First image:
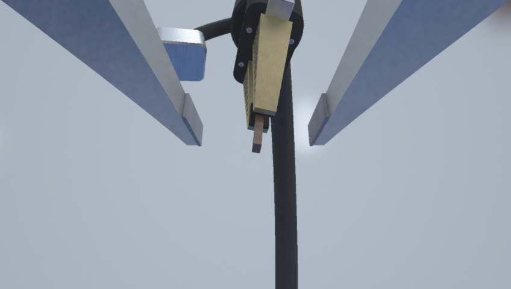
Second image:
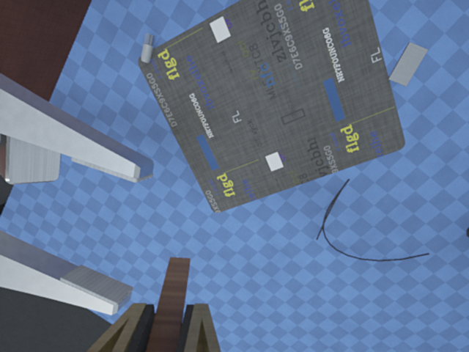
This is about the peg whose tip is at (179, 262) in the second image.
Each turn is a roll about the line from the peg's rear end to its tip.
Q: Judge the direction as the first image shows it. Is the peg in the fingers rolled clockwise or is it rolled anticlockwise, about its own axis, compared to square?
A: Anticlockwise
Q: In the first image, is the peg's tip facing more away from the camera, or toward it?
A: Toward
